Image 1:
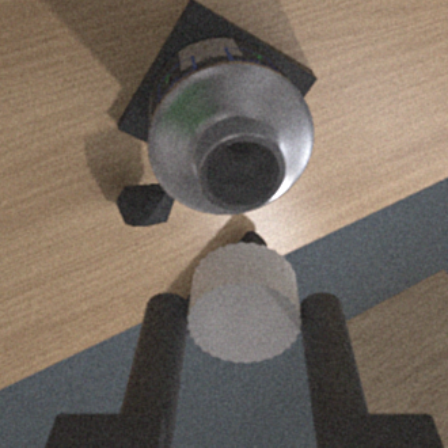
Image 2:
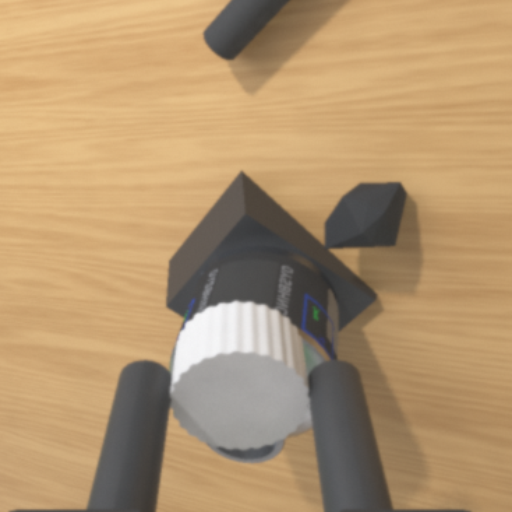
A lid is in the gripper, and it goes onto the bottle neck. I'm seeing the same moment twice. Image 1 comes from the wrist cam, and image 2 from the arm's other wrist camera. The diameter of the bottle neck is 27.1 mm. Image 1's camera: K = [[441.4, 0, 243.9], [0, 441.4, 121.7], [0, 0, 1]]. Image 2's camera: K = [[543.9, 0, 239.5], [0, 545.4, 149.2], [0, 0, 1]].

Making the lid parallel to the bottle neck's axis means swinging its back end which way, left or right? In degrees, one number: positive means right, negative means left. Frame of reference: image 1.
10

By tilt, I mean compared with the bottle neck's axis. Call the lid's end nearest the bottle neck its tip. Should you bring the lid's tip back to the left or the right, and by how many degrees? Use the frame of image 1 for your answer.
The left, 10°

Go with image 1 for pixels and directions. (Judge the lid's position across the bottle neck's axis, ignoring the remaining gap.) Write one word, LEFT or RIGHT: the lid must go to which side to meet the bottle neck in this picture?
RIGHT

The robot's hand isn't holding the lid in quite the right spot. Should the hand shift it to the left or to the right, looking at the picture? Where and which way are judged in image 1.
It should shift it to the right.

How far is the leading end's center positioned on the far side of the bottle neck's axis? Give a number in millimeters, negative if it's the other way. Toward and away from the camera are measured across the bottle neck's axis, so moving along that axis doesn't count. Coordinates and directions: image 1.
38.3

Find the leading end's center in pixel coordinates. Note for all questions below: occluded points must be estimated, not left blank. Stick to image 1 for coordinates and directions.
x=244, y=282

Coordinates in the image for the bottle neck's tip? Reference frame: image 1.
x=243, y=174

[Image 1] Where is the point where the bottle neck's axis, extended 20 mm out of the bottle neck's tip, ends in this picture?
x=256, y=214

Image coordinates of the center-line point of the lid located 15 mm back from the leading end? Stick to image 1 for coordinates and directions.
x=244, y=320

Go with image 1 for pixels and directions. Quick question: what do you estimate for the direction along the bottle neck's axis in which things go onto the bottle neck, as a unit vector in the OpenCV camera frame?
[-0.17, -0.40, 0.90]

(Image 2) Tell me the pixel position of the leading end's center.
x=239, y=350

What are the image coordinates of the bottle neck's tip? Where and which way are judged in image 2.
x=240, y=435

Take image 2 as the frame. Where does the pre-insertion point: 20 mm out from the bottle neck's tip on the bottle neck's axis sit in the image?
x=228, y=502

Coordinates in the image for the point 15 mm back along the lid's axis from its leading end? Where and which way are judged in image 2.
x=239, y=398

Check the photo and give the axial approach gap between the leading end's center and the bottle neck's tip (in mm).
3.1 mm

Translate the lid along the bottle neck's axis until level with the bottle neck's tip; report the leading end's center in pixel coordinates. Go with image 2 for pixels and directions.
x=241, y=342

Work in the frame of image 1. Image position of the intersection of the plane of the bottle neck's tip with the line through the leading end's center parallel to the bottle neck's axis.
x=242, y=275
